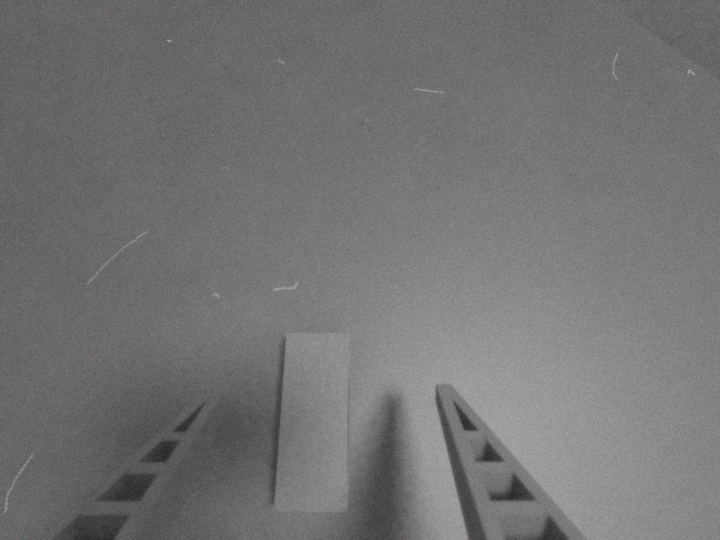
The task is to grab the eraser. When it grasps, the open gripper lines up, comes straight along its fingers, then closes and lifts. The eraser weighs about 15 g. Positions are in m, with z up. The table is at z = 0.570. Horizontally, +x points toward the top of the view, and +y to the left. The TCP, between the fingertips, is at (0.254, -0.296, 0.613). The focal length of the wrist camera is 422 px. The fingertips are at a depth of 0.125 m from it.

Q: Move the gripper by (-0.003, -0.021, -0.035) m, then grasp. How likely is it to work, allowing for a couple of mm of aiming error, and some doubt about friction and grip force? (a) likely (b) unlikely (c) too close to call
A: b
